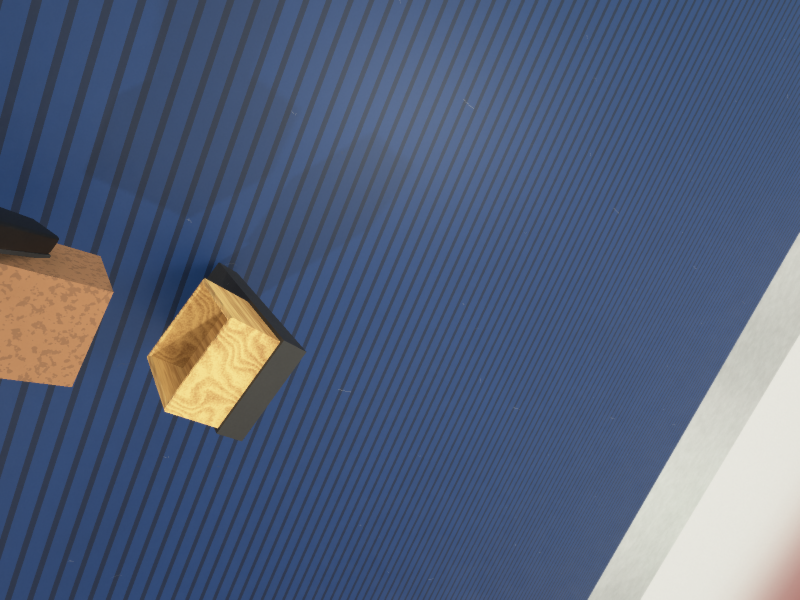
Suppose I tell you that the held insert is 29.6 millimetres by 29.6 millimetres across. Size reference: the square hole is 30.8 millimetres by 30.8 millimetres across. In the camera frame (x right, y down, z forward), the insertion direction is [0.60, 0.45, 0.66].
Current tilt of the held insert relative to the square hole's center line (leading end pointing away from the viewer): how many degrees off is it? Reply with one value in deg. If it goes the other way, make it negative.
-2
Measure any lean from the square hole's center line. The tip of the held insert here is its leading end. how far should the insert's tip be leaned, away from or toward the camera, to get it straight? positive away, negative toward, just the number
+2°
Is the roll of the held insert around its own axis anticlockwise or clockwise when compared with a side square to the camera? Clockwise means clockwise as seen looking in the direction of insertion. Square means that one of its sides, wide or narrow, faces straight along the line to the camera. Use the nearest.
clockwise
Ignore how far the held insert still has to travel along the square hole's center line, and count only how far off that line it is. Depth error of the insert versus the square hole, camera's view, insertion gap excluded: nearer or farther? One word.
farther
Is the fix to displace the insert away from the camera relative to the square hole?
No
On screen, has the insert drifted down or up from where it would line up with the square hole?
Down
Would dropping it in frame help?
No
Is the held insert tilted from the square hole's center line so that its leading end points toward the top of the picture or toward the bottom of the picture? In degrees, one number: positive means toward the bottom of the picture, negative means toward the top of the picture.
-11
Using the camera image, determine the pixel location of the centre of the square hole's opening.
(185, 338)
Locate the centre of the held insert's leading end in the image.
(87, 317)
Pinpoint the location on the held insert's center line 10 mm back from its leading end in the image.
(46, 309)
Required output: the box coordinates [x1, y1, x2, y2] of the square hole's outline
[149, 283, 226, 402]
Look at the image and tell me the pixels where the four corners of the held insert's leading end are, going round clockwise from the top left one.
(100, 256), (113, 292), (71, 387), (65, 338)
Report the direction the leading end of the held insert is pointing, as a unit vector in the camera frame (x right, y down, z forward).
[0.68, 0.26, 0.68]
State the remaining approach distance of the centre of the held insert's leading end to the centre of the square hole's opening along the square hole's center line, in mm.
27 mm
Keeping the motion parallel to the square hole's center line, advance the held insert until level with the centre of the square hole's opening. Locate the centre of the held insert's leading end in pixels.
(171, 351)
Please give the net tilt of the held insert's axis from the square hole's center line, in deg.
11
